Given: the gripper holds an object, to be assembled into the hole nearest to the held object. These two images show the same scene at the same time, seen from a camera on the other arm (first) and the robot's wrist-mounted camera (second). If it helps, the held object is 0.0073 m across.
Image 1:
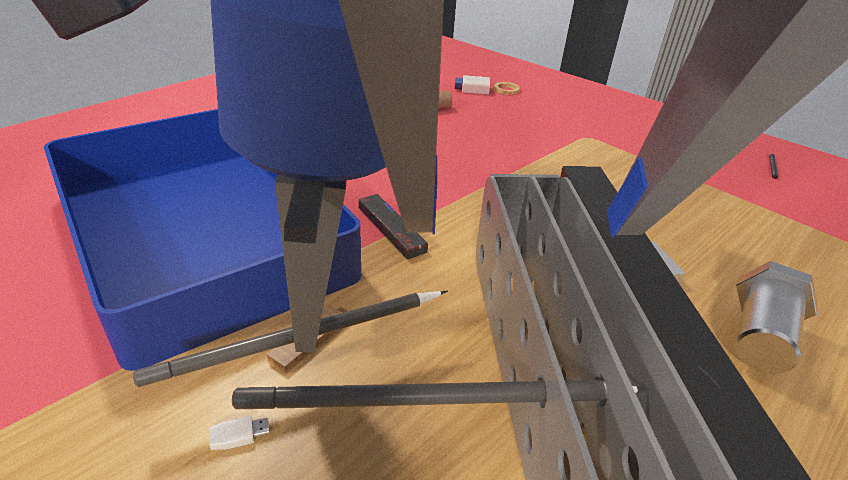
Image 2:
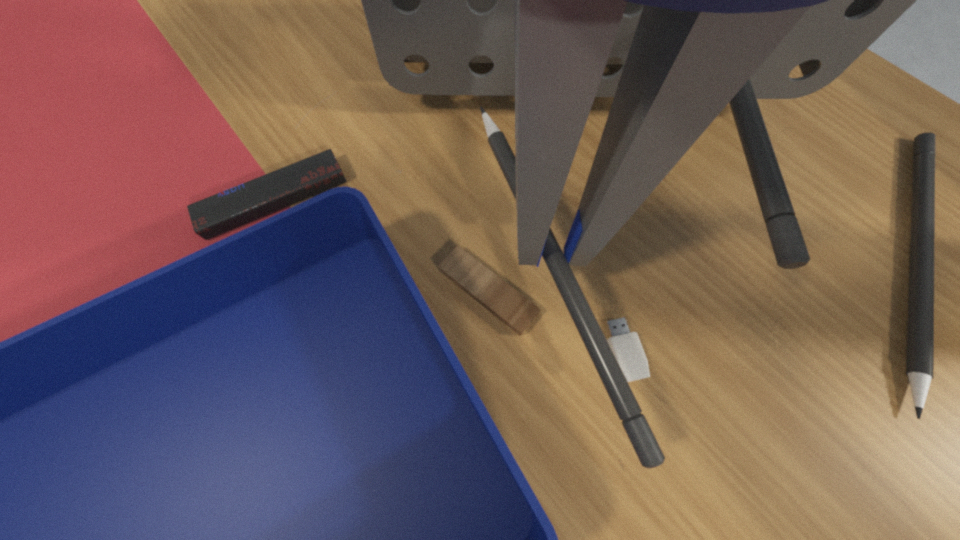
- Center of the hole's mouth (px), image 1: (490, 288)
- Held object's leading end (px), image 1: (447, 290)
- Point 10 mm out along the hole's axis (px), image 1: (471, 288)
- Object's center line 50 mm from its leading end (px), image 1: (355, 316)
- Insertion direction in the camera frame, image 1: [1.00, 0.00, 0.09]
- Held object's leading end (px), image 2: (480, 107)
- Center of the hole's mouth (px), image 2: (481, 66)
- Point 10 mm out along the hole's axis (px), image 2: (481, 83)
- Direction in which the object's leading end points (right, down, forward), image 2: [-0.35, -0.87, 0.35]
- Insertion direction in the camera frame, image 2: [0.01, -0.93, 0.38]
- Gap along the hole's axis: 22.3 mm
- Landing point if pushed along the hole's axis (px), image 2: (481, 69)
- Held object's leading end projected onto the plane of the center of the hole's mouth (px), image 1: (490, 290)
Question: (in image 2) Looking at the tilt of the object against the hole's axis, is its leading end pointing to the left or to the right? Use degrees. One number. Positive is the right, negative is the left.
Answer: -21
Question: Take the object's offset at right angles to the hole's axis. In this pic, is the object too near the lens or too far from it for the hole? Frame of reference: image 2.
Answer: Too far
